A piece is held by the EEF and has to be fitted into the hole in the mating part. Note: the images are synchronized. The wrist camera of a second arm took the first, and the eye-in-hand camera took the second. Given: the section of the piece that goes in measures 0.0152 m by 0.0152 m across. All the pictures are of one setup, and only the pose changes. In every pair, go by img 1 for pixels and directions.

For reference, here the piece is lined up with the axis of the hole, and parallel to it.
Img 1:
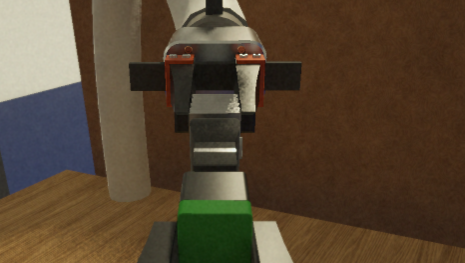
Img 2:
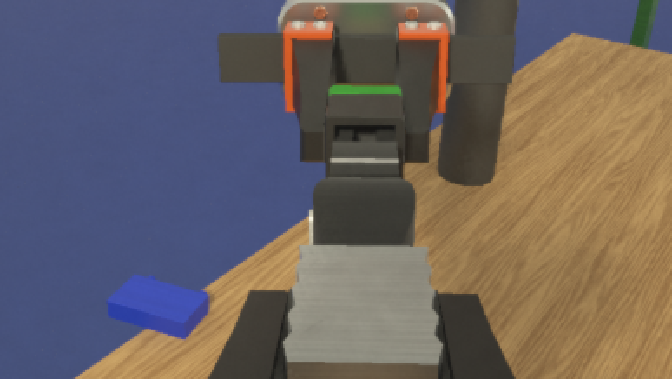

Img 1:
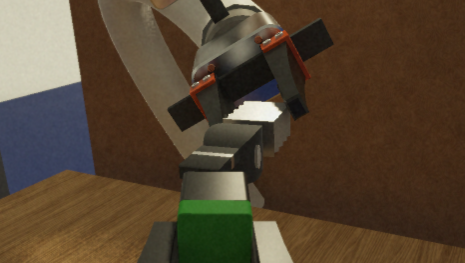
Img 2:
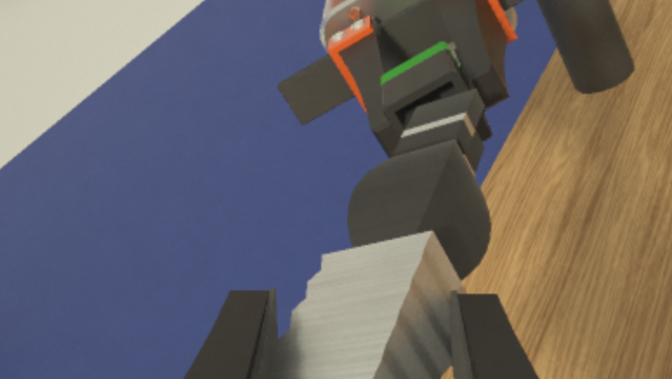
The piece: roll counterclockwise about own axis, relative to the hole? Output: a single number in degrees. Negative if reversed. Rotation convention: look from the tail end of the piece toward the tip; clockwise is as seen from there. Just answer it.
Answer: -4
